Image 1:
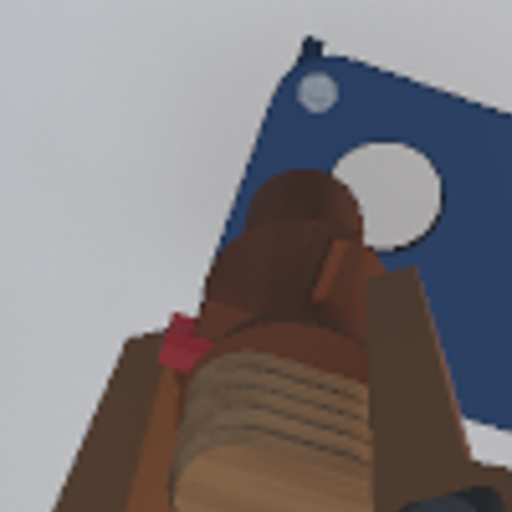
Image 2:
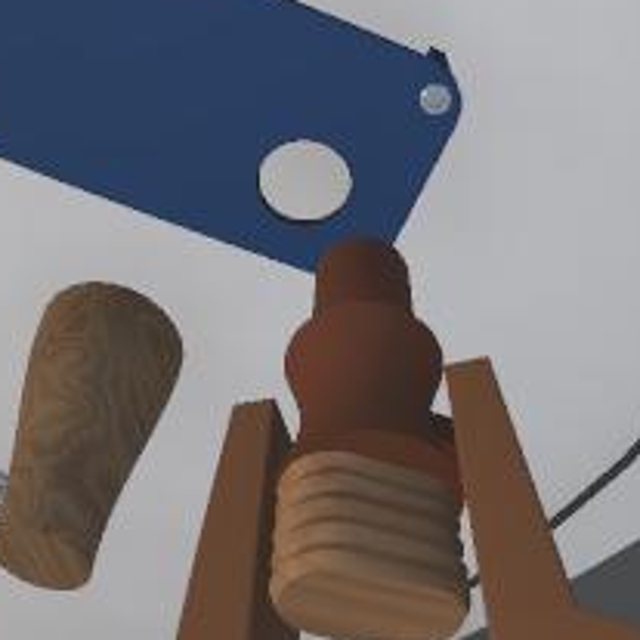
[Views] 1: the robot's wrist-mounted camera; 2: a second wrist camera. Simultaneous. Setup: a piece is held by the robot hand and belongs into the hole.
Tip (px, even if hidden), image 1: (304, 219)
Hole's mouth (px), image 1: (383, 198)
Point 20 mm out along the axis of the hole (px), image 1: (385, 250)
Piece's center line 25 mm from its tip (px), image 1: (297, 315)
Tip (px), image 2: (362, 275)
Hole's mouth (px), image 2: (304, 184)
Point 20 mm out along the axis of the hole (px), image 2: (297, 247)
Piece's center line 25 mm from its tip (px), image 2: (364, 379)
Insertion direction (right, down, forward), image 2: [-0.11, -0.48, 0.87]
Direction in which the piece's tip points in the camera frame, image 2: [-0.10, -0.42, 0.90]
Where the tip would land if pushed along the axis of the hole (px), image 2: (360, 208)
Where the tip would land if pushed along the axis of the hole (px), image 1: (311, 168)

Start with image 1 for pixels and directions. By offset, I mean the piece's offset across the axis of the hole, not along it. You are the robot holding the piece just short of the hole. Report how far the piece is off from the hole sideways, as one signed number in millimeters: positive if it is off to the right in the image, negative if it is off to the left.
-9.9 mm

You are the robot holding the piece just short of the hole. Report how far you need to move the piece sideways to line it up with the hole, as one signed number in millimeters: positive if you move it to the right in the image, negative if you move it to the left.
+9.9 mm

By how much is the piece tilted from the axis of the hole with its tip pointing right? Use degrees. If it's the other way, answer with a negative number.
-1.1

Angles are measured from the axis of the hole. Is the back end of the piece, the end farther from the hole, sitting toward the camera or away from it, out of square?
Away from it

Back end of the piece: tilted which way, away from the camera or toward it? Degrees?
Away from the camera, 3.5°

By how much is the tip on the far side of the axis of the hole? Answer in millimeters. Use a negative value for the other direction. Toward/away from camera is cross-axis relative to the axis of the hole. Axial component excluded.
-3.7

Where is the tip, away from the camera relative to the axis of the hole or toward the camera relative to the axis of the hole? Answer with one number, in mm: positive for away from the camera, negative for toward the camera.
-3.7
